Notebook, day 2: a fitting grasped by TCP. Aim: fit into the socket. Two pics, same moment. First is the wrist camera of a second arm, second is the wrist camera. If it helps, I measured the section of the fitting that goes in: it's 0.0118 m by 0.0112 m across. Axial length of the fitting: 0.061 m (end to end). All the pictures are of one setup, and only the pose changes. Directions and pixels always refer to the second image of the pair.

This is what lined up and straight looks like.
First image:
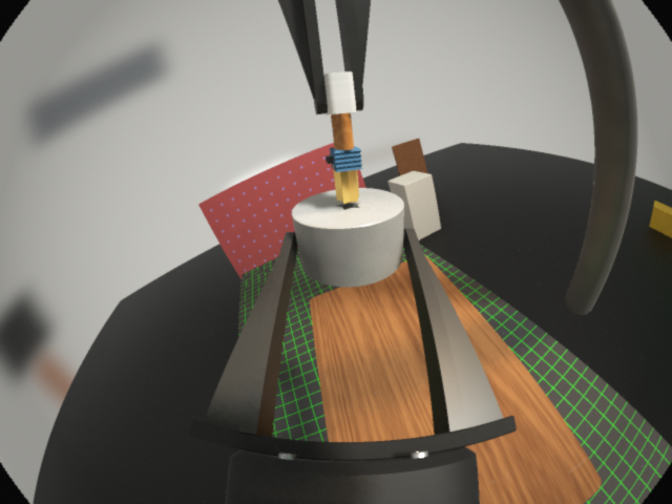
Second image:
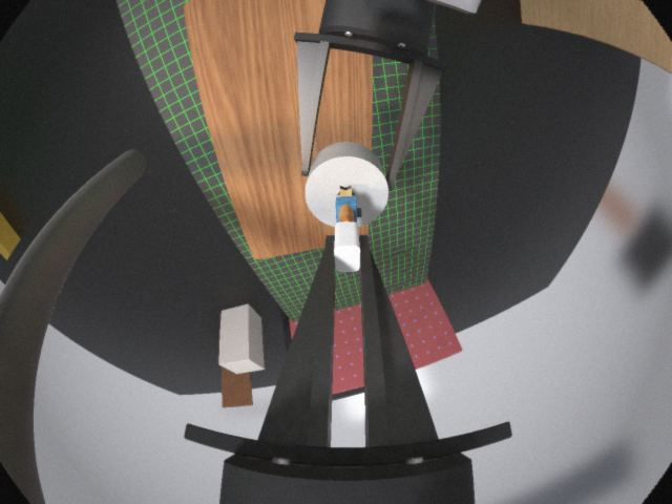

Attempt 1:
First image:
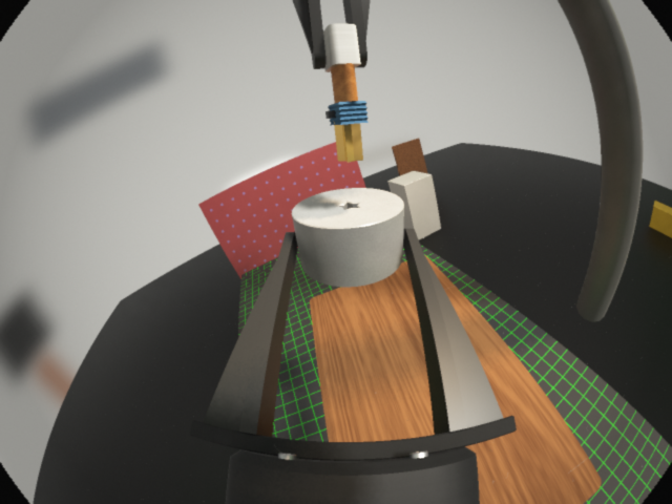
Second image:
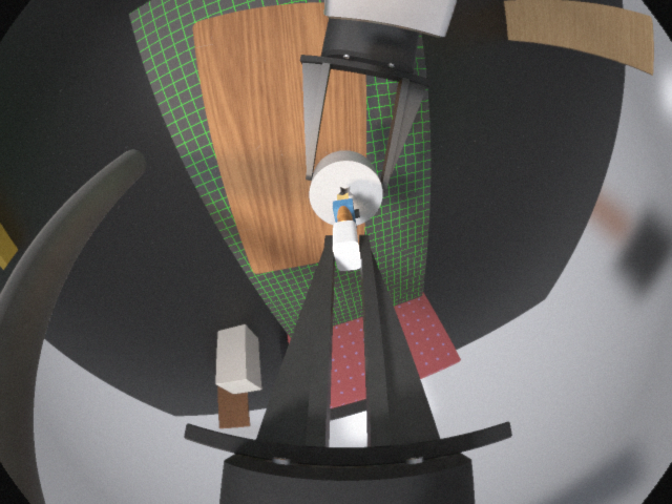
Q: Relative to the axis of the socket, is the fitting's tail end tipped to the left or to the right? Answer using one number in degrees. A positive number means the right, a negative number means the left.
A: 0
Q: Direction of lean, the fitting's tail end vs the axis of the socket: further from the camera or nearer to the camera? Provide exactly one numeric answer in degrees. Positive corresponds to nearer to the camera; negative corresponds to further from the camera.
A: 0
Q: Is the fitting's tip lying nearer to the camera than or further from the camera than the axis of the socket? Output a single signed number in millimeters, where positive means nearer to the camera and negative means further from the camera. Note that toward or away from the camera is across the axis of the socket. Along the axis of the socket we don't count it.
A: 6.1
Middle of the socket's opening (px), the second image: (345, 193)
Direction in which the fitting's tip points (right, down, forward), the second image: [0.00, -0.62, 0.79]

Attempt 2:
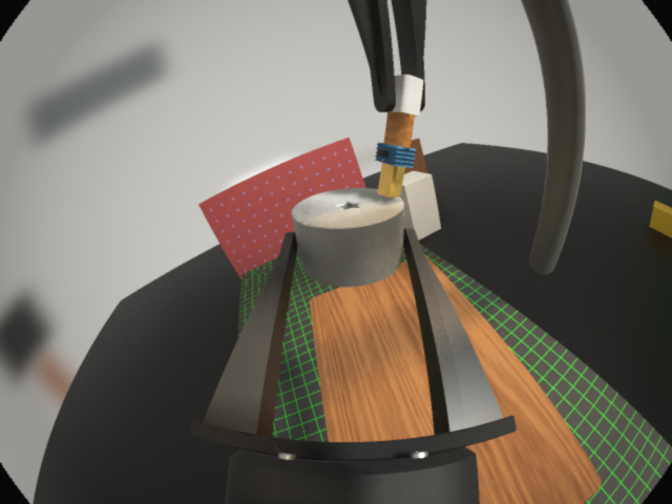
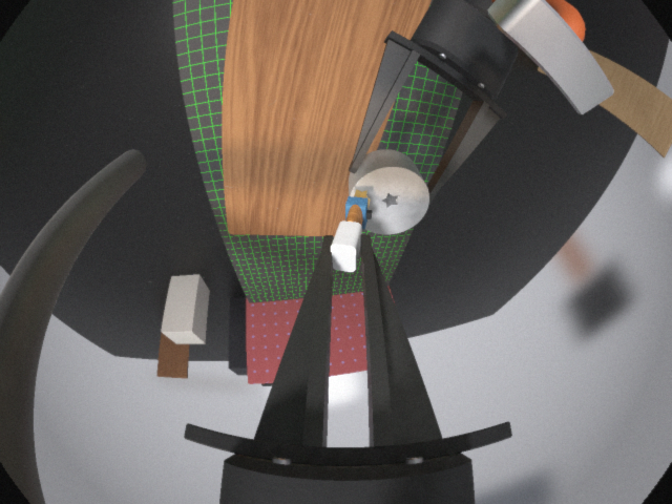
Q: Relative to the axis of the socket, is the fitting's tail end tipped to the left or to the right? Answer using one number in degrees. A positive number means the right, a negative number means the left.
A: -10
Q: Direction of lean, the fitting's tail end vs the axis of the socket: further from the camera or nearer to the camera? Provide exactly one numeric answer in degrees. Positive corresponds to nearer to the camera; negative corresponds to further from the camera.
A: 5
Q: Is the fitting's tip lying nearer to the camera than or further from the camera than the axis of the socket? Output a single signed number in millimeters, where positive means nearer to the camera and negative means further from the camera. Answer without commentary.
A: 9.7
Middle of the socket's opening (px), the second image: (390, 200)
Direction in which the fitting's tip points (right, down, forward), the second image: [0.22, -0.67, 0.71]
